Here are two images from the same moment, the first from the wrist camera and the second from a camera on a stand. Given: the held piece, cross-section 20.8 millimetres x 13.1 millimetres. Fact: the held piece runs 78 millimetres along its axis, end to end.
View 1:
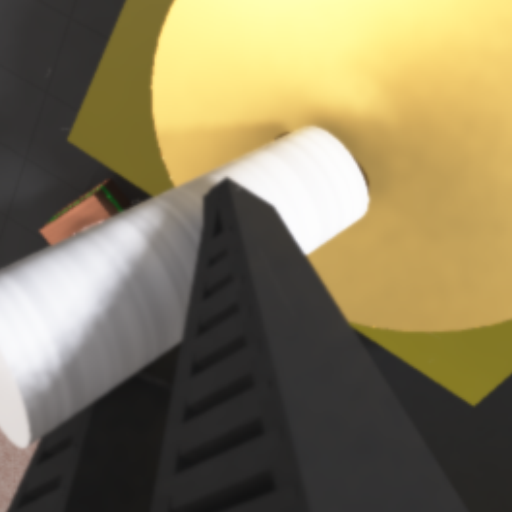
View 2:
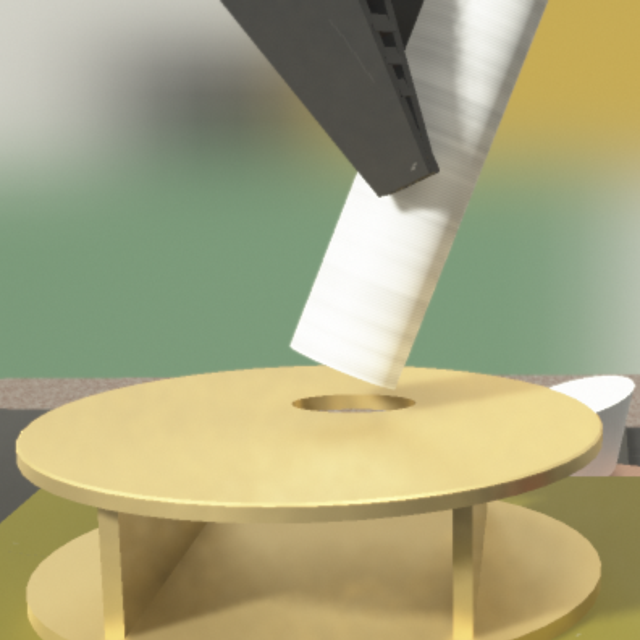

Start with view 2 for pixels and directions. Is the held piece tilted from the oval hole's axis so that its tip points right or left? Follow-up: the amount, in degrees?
Left, 22.4°
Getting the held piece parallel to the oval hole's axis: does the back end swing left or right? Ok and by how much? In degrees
Left, 22.4°
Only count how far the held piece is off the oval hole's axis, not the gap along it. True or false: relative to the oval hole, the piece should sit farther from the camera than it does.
True
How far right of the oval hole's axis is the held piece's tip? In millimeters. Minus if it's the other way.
-1.9
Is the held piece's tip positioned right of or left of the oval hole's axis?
Left
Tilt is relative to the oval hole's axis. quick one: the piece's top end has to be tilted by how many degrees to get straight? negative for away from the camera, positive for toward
+4.5°
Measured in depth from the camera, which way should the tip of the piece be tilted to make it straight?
Away from the camera
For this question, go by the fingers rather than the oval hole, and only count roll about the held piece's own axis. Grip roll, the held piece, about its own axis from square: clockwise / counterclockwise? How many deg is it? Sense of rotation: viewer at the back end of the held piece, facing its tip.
Clockwise, 2.2°
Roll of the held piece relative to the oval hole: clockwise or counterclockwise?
Clockwise
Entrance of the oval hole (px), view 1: [318, 169]
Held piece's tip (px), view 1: [329, 172]
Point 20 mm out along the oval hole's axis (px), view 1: [298, 218]
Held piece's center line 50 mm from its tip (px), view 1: [148, 275]
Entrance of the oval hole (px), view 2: [353, 403]
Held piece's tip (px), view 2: [342, 367]
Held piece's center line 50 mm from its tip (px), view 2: [446, 102]
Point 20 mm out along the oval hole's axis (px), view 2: [351, 294]
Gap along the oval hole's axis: 7.7 mm
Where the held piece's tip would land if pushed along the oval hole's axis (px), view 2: [343, 409]
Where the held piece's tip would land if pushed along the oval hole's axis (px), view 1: [335, 155]
